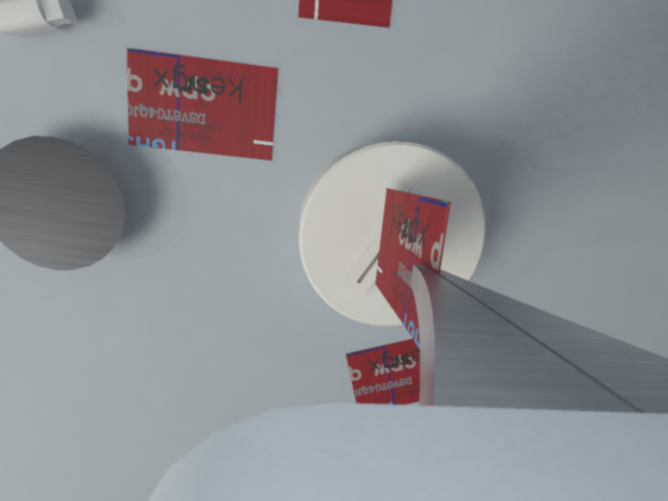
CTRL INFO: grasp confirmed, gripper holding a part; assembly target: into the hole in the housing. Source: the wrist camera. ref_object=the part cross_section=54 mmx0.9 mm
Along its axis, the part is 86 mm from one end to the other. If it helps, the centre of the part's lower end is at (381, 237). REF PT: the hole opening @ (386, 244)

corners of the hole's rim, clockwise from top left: (414, 202), (418, 205), (359, 283), (356, 281)
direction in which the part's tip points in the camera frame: [-0.10, -0.21, 0.97]
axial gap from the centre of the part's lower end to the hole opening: 4.6 mm
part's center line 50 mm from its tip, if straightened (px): (404, 263)
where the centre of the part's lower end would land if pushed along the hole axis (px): (379, 235)

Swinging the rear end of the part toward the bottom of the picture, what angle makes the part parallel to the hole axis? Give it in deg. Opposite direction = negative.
3

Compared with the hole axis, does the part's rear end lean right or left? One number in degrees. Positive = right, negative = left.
1

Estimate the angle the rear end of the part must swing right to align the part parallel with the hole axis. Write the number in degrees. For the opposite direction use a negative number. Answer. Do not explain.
-1

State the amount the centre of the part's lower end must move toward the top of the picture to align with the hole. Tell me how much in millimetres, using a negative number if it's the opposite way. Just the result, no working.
-5.1

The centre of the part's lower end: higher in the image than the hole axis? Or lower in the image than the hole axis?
higher

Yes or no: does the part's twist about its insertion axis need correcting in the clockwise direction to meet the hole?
Yes

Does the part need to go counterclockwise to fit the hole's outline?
No
